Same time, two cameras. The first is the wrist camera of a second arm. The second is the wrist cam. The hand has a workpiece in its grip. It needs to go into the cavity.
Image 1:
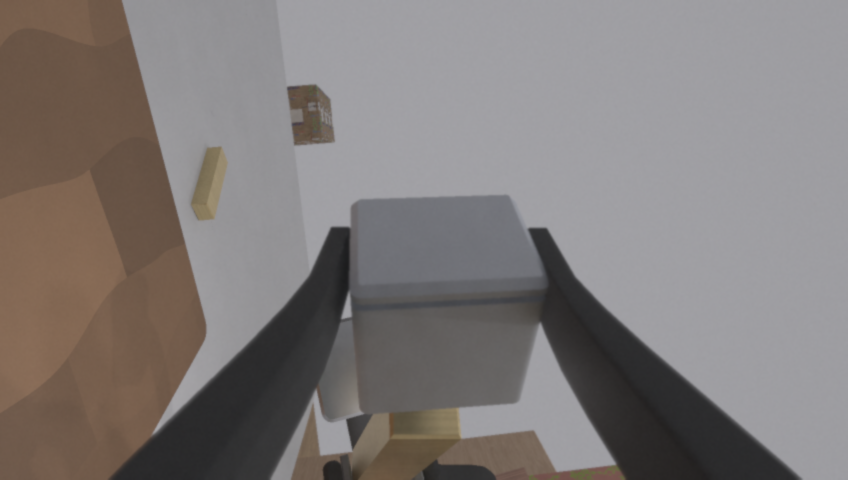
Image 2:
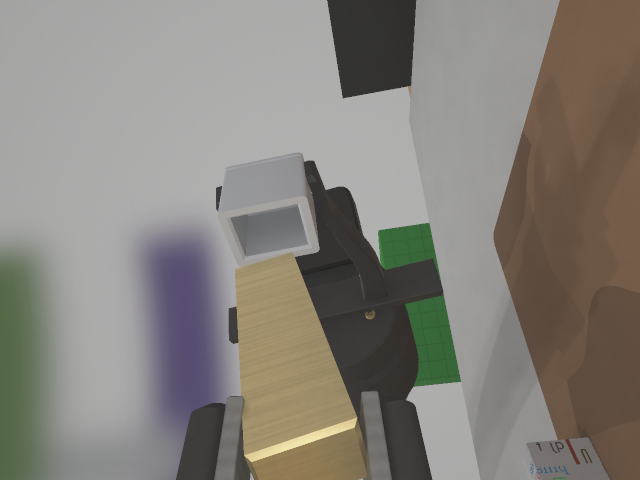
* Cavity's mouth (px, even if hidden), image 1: [434, 354]
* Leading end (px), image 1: [425, 411]
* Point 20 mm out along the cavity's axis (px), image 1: [429, 419]
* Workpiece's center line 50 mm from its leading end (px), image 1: [382, 461]
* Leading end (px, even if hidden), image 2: [269, 277]
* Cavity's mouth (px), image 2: [270, 233]
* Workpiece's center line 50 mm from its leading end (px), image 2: [299, 411]
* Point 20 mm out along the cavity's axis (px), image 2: [270, 281]
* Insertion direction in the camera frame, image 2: [-0.07, -0.65, 0.76]
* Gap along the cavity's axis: 21.5 mm
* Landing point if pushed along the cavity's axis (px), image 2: [269, 225]
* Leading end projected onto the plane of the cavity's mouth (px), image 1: [429, 342]

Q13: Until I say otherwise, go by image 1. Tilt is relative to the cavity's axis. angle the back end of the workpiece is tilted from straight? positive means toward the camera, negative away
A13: -16°

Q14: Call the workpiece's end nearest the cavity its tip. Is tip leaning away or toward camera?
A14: toward

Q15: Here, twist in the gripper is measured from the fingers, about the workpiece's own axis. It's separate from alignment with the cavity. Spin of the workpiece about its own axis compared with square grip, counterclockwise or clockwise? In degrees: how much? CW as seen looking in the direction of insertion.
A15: Counterclockwise, 12 deg

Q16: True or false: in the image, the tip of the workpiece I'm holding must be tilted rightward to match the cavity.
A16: False

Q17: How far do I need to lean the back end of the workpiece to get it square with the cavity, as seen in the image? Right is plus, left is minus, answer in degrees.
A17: 13°

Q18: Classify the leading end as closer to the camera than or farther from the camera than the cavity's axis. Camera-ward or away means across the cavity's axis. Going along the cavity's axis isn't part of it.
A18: Farther

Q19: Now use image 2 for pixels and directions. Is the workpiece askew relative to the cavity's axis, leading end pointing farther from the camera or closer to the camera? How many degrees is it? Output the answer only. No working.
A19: Farther, 20 deg

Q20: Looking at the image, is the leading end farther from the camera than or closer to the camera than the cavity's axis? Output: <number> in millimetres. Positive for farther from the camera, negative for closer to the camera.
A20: -2.8

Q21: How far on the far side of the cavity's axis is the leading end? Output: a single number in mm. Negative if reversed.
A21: -2.8
